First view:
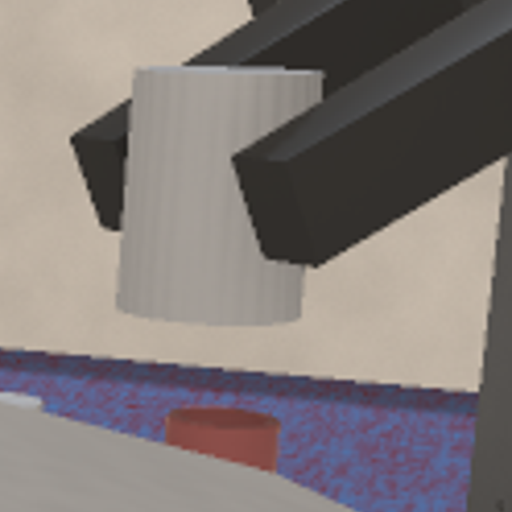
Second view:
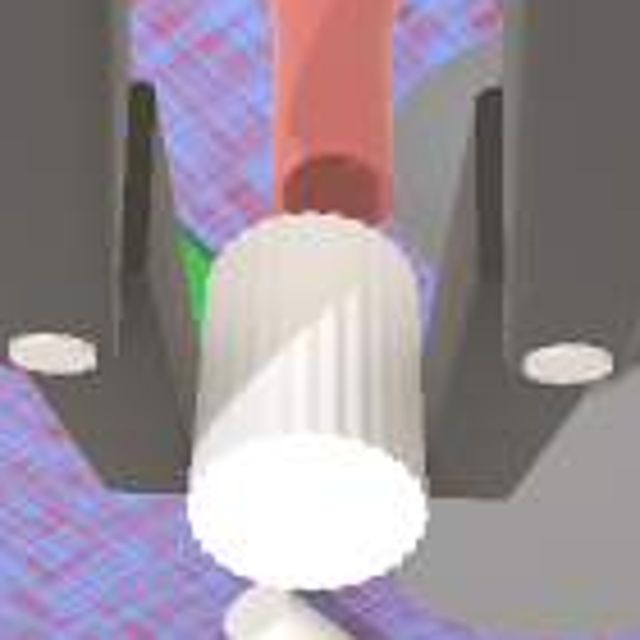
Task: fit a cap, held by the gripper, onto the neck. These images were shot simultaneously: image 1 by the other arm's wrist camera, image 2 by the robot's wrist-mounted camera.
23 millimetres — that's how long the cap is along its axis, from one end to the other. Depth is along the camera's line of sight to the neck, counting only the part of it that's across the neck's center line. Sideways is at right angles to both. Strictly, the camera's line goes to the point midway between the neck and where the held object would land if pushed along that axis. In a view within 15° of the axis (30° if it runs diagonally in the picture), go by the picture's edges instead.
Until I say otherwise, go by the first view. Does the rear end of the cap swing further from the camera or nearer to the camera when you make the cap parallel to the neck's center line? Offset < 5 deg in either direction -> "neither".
neither

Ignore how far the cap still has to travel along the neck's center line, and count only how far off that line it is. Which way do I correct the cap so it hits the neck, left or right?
right

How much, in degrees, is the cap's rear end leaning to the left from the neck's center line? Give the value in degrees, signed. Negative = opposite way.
0
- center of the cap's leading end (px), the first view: (206, 312)
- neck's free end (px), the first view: (223, 416)
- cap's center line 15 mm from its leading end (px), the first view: (220, 157)
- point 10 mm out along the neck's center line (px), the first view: (232, 315)
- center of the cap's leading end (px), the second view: (311, 295)
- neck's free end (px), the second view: (331, 197)
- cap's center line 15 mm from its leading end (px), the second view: (309, 431)
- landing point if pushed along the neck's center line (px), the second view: (313, 214)
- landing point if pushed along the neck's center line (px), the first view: (197, 414)

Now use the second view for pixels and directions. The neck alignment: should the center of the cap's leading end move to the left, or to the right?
right

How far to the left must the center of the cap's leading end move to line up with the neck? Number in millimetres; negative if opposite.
-1.5

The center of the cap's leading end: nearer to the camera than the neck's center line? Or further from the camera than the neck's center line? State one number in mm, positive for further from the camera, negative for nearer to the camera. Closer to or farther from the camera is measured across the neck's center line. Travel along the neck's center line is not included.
1.8
